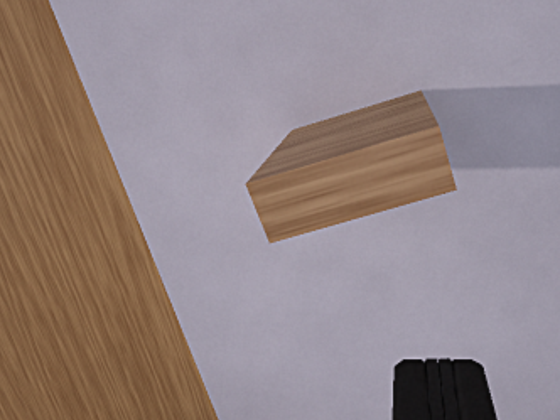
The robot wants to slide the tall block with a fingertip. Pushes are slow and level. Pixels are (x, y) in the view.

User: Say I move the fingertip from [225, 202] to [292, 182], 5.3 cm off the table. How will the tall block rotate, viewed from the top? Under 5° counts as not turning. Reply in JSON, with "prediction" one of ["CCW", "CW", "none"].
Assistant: {"prediction": "none"}
